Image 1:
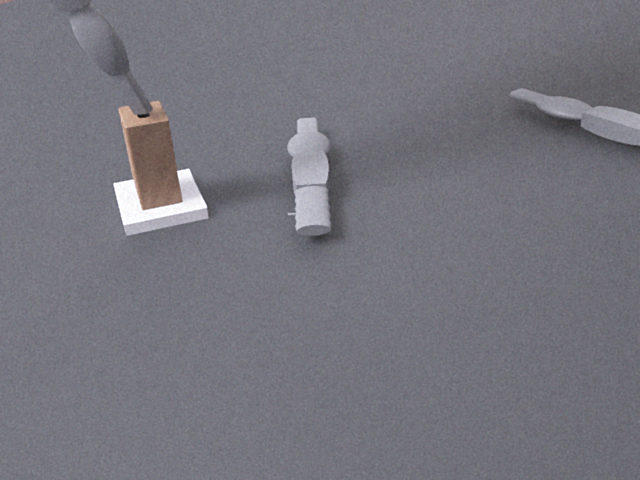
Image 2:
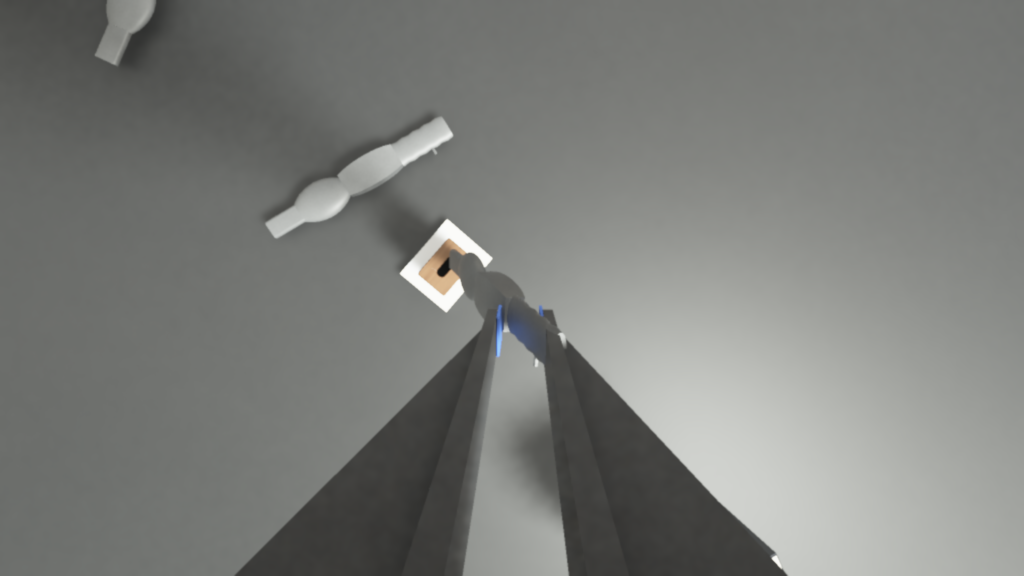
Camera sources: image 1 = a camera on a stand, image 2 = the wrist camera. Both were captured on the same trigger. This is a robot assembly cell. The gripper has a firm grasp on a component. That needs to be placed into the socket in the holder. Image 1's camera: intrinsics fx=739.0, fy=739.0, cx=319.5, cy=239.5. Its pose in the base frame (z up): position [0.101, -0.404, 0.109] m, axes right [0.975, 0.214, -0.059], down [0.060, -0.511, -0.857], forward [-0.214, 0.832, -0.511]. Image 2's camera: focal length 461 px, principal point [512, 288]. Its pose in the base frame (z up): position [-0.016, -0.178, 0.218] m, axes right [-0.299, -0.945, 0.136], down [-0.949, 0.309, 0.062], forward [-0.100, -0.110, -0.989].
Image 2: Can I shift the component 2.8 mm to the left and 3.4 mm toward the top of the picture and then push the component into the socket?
No. That move goes the wrong way. Swing the component's rear end 14° to the left and 14° toward the top of the picture, pivoting on its tip. Turn it 41° clockwise, as seen from its rear end. Move the component 2.8 mm to the left and 3.4 mm toward the bottom of the picture. Then guide it straight in.
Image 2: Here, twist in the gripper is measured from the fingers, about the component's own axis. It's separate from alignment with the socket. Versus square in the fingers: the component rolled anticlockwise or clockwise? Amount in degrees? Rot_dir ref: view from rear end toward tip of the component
clockwise, 4°
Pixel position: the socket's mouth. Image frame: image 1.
[142, 113]
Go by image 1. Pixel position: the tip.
[143, 111]
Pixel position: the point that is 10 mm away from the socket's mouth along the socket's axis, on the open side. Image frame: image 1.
[137, 85]
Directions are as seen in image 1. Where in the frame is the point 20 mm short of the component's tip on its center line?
[112, 61]
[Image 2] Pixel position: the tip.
[453, 259]
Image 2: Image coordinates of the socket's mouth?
[446, 267]
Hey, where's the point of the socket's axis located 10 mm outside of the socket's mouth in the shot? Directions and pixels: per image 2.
[446, 267]
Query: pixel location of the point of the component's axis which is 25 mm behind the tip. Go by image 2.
[470, 274]
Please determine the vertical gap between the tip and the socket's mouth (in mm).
2.0 mm
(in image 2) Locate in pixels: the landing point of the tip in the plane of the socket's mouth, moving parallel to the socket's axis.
[452, 259]
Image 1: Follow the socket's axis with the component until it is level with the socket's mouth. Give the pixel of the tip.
[144, 117]
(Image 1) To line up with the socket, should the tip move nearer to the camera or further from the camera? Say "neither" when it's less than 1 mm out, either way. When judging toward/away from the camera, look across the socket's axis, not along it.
further
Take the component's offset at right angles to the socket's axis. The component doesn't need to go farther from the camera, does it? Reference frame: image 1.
Yes, it does.
